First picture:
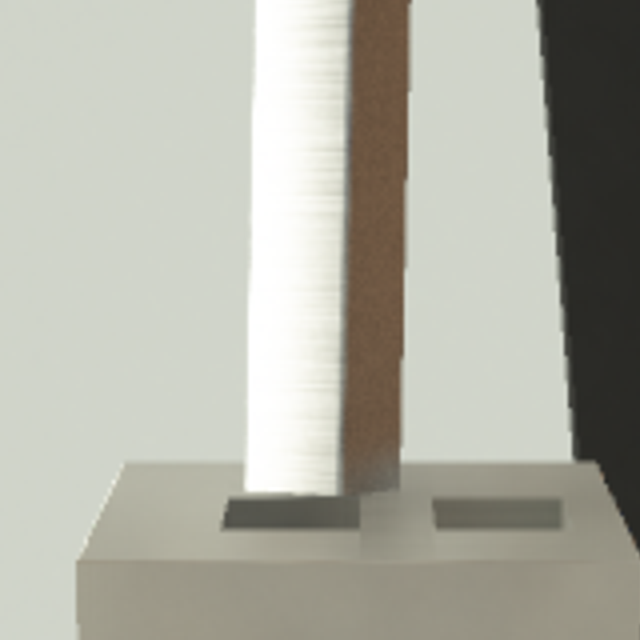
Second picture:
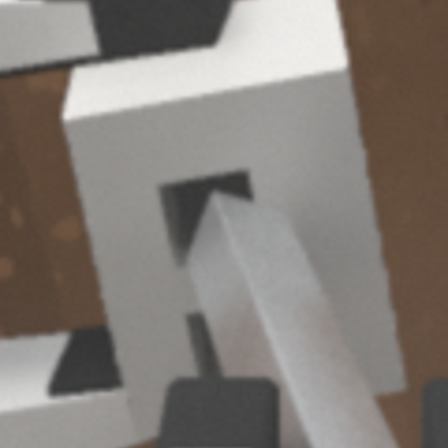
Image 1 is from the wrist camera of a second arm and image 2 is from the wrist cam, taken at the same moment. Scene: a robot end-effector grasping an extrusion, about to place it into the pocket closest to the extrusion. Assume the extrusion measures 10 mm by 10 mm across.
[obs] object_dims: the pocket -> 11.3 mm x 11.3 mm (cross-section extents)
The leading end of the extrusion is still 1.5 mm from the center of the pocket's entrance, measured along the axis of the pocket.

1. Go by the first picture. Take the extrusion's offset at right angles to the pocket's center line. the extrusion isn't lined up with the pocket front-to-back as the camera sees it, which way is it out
back, away from the camera
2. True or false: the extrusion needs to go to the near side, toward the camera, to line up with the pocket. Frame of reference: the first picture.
True
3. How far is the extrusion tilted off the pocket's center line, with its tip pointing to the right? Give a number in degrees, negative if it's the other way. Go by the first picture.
-1
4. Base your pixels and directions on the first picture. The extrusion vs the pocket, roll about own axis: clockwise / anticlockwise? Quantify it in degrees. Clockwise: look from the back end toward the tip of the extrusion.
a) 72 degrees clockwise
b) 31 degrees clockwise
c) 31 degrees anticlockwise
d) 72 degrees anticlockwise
b
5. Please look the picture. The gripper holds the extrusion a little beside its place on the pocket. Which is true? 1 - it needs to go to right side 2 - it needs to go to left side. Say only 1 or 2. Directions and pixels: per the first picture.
2
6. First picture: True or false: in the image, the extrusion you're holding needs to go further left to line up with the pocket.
True
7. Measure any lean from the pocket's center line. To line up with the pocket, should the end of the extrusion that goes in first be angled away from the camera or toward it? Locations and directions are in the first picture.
away
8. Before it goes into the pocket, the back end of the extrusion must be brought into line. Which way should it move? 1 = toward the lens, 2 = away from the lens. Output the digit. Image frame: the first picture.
1
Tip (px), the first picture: (323, 488)
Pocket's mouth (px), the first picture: (292, 513)
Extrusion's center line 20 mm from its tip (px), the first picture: (328, 254)
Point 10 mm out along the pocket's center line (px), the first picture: (291, 396)
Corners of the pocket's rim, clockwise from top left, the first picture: (228, 497), (359, 497), (359, 529), (220, 529)
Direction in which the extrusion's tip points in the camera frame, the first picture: [-0.02, 1.00, 0.01]
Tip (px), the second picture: (236, 238)
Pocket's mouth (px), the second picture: (211, 219)
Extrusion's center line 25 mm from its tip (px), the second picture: (269, 319)
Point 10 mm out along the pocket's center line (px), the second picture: (211, 249)
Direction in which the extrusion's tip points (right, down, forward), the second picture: [-0.19, -0.27, 0.94]
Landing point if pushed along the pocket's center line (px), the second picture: (236, 234)
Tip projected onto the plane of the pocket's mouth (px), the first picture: (323, 505)
